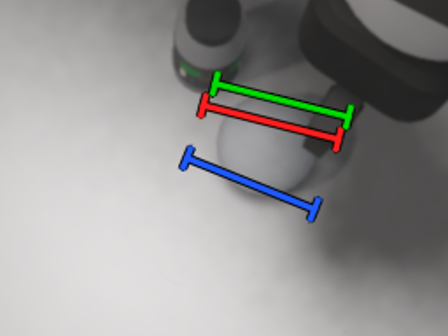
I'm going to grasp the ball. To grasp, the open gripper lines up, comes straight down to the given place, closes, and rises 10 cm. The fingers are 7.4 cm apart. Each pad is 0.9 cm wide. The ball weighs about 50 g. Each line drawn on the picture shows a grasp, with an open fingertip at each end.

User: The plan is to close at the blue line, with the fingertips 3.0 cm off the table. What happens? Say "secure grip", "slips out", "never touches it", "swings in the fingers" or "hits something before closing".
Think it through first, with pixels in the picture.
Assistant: Open fingertips: (186, 158) and (314, 209)
Way in: clear.
The fingers overlap it by 1.6 cm from their tips.
They meet a corner or a slope.
That's too steep for friction to hold.
Answer: slips out
